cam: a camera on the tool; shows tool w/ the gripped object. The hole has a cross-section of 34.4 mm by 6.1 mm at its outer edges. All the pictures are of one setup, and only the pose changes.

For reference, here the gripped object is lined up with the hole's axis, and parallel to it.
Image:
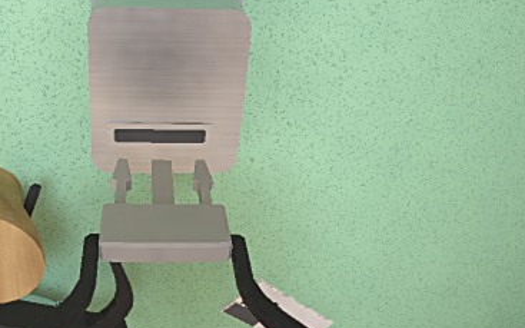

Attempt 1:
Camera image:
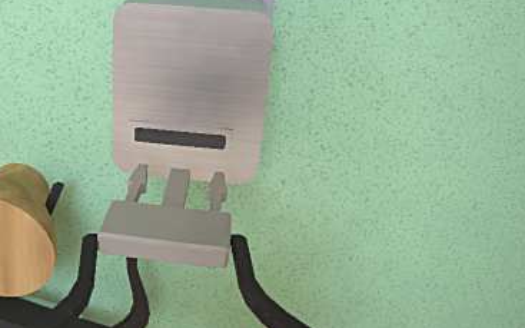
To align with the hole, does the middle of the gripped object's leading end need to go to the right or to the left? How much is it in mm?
Left, 3.1 mm
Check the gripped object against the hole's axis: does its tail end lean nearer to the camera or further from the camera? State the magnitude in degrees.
Further, 1 degree
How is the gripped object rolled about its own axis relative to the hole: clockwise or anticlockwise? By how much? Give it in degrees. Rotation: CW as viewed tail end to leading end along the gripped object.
0 degrees
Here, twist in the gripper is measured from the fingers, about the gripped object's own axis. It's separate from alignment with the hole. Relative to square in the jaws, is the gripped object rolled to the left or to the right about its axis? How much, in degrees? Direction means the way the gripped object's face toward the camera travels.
0 degrees
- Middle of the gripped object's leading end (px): (180, 174)
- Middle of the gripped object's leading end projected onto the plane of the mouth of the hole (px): (185, 150)

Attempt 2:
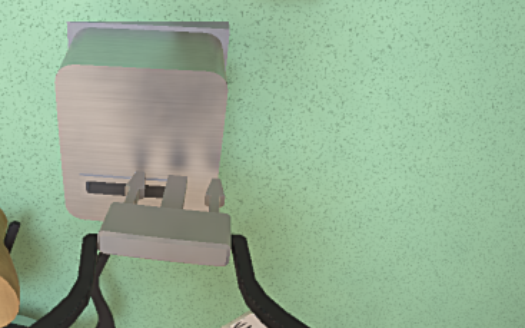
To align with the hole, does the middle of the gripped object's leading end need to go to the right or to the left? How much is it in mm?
Left, 15.7 mm
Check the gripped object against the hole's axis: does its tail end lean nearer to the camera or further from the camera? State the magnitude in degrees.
Nearer, 12 degrees
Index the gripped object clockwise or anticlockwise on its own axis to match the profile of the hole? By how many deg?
0 degrees
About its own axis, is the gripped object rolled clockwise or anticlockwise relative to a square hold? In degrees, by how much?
Clockwise, 1 degree
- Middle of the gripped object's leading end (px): (177, 181)
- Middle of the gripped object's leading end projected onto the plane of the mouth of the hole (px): (177, 175)

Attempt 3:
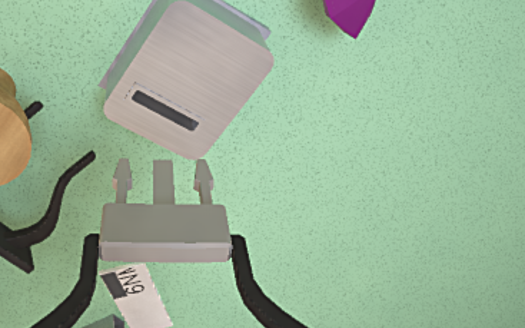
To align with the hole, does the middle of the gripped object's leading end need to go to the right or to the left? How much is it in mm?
Right, 2.5 mm
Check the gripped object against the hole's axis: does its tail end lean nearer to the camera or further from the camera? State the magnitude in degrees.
0 degrees
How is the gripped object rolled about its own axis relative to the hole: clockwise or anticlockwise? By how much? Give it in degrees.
Anticlockwise, 30 degrees
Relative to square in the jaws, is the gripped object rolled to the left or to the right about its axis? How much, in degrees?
0 degrees
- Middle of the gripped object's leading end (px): (162, 164)
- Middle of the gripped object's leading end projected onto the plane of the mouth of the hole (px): (158, 80)

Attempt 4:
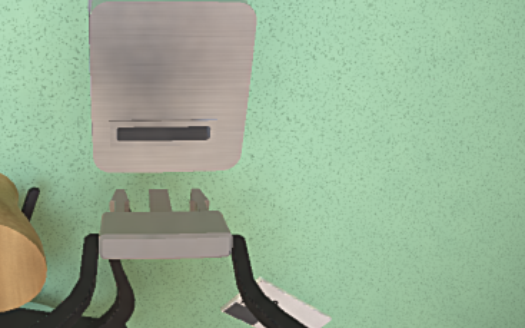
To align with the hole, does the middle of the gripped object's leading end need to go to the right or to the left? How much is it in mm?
Right, 5.0 mm
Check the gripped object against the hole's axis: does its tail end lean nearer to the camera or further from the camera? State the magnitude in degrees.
Nearer, 19 degrees
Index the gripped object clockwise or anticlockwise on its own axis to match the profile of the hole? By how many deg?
0 degrees
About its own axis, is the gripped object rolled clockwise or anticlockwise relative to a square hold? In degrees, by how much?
Anticlockwise, 1 degree
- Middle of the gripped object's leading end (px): (157, 195)
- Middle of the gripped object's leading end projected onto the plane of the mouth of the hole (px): (154, 168)

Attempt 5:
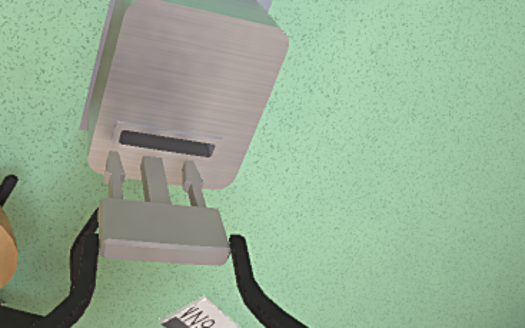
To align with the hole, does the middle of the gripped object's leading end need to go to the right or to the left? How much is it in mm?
Right, 6.9 mm
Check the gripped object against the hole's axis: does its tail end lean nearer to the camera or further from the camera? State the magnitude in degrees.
Further, 1 degree
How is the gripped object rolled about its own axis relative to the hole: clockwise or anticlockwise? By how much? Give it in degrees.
Anticlockwise, 2 degrees
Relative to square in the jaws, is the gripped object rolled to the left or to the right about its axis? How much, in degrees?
Right, 12 degrees
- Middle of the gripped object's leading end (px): (150, 161)
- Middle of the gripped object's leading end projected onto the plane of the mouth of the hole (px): (149, 151)

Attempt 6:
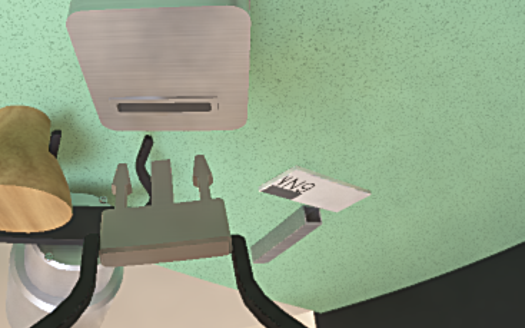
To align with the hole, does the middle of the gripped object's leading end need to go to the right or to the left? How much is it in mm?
Left, 0.5 mm
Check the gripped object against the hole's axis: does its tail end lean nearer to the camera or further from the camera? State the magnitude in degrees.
Nearer, 27 degrees
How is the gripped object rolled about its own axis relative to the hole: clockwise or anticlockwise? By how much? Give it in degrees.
Anticlockwise, 1 degree
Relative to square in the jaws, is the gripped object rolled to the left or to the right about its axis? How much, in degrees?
Left, 9 degrees
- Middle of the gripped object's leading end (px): (161, 164)
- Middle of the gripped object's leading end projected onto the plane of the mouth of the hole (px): (164, 112)

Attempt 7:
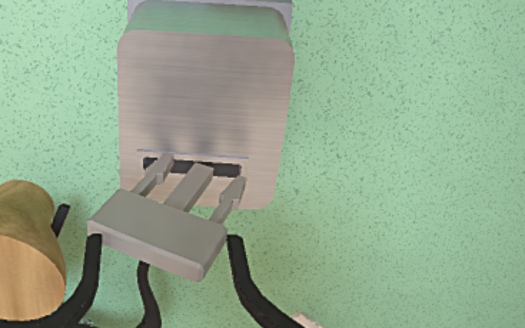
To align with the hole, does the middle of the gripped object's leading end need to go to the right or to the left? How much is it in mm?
Left, 4.4 mm
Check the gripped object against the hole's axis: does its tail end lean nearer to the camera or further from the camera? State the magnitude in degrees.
Further, 2 degrees
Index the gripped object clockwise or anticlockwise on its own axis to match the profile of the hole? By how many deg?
Anticlockwise, 1 degree
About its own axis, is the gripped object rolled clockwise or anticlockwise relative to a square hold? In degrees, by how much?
Anticlockwise, 1 degree
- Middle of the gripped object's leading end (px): (204, 170)
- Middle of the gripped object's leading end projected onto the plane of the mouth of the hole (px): (205, 160)
